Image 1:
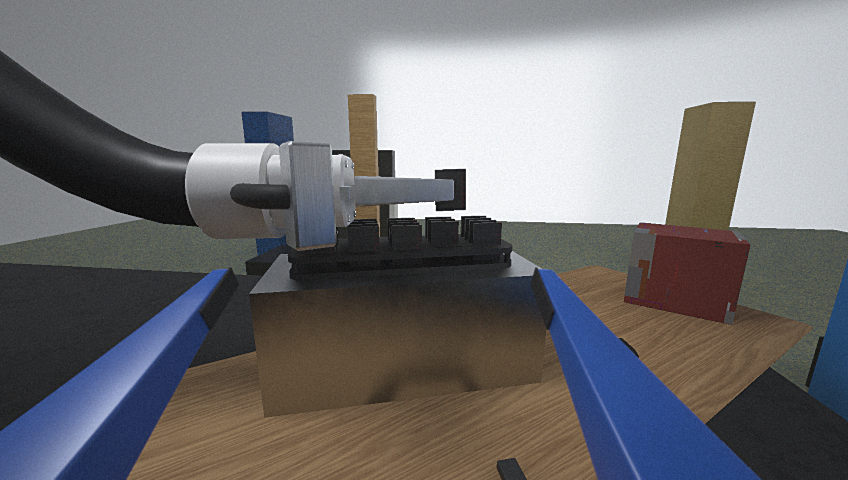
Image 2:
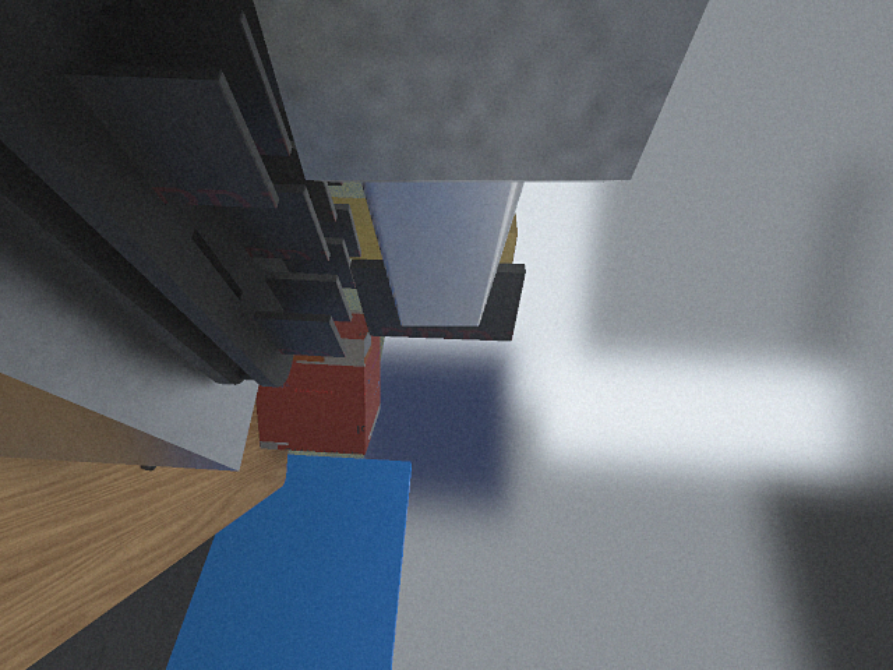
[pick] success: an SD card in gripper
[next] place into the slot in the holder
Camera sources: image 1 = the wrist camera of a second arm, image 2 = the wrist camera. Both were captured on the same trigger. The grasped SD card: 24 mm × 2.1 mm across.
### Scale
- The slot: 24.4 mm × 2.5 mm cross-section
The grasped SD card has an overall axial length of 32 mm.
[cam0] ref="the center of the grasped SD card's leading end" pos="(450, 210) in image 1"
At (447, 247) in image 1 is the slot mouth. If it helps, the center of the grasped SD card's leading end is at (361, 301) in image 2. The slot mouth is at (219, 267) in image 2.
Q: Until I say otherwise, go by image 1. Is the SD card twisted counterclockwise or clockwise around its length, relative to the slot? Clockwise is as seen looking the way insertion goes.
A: clockwise

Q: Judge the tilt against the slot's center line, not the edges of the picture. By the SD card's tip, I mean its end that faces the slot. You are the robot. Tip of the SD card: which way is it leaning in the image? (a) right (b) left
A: a

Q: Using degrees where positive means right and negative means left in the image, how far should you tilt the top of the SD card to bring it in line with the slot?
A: 2°

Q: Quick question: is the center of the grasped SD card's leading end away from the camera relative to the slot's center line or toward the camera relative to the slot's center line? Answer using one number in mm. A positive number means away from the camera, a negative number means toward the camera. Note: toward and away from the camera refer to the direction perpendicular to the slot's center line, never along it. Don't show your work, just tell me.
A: -6.0
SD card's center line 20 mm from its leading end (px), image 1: (450, 184)
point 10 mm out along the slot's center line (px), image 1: (448, 235)
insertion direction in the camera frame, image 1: [0.00, 0.97, 0.23]
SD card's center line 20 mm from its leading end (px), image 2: (458, 304)
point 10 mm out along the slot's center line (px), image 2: (266, 270)
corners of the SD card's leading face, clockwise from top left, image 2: (351, 258), (370, 328), (369, 335), (349, 267)
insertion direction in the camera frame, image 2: [-1.00, -0.05, 0.03]
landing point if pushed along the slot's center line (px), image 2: (212, 293)
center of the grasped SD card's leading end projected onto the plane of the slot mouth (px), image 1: (449, 249)
